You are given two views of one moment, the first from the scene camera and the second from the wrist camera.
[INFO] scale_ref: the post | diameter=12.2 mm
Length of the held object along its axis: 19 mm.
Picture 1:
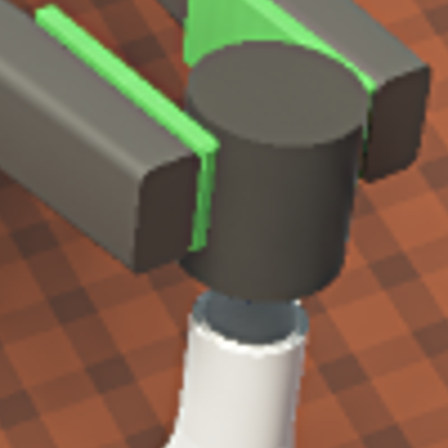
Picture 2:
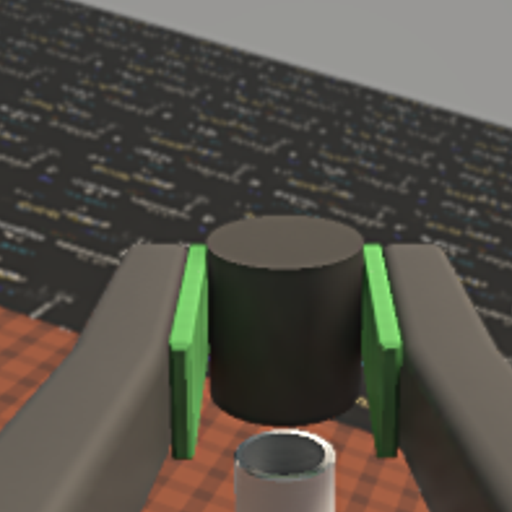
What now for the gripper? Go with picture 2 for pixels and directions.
It's lined up and straight, so slide it straight on.
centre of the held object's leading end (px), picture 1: (257, 250)
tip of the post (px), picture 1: (250, 316)
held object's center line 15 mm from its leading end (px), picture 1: (274, 127)
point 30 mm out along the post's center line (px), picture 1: (283, 71)
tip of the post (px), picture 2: (284, 453)
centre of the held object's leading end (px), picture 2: (285, 391)
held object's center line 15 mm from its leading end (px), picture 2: (285, 274)
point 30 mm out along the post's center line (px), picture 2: (284, 219)
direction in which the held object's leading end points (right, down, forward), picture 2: [-0.01, 0.96, 0.30]
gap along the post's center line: 8.4 mm
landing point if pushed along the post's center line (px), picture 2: (285, 454)
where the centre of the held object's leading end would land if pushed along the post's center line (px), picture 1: (248, 315)
